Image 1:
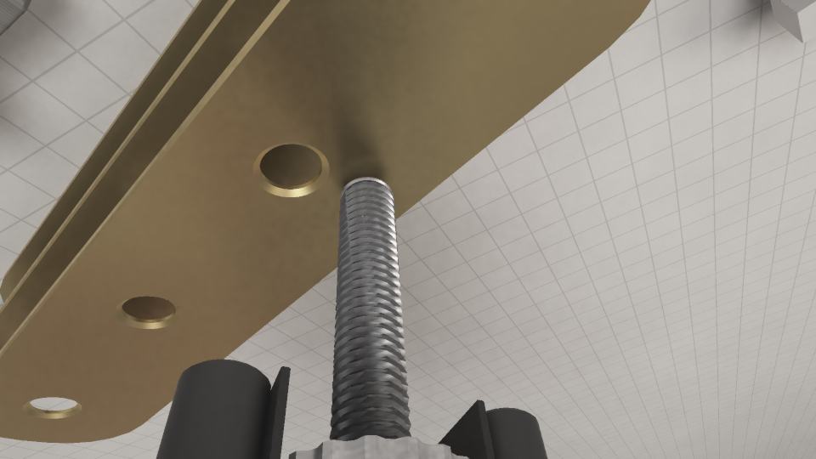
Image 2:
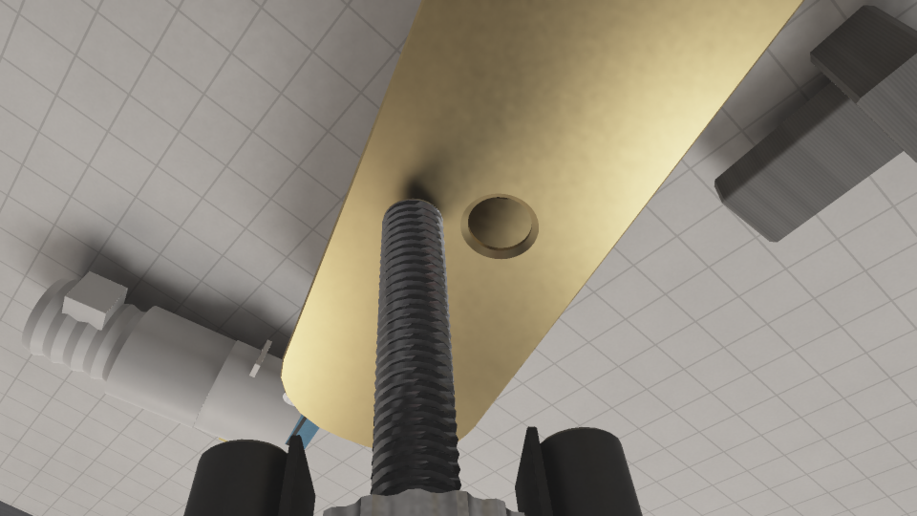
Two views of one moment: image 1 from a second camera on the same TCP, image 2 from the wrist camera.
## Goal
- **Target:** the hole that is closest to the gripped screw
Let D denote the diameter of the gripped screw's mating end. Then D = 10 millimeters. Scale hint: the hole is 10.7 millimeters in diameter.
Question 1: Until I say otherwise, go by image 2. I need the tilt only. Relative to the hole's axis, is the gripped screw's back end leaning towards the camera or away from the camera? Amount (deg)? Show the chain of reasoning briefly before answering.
If it were straight, the gripped screw would be seen about 35° from end-on
It's seen about 38° from end-on
Its back end leans 38 - 35 = 3° away from the camera, so its tip points towards the camera
Answer: 3° away

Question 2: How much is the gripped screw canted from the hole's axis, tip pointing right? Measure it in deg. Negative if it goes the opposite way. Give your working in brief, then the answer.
Tip at (412, 221)
30 mm back along its center line: (414, 368)
If it were straight, that would be at (371, 352)
The difference has a component of 44.1 px right
At about 7.99 px/mm, that's 44.1 / 7.99 = 5.5 mm
Its back end leans asin(5.5 / 30) = 11° that way, so its tip points left
Answer: -11
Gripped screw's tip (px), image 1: (367, 197)
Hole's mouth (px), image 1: (291, 171)
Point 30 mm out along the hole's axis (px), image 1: (304, 319)
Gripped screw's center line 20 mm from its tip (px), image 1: (368, 276)
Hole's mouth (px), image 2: (499, 227)
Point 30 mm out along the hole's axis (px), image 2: (486, 358)
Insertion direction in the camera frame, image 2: [0.10, -0.59, 0.80]
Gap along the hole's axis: 2.2 mm
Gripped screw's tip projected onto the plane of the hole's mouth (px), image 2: (414, 213)
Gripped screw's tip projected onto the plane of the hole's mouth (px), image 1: (365, 188)

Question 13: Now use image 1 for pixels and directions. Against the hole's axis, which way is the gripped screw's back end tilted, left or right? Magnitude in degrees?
7° left

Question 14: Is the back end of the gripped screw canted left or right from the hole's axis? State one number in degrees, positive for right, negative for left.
-7
